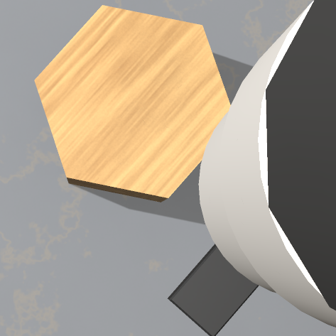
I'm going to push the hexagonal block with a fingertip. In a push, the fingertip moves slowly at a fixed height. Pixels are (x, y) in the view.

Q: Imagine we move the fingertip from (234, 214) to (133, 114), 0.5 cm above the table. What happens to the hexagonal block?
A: It slides along with almost no turn.
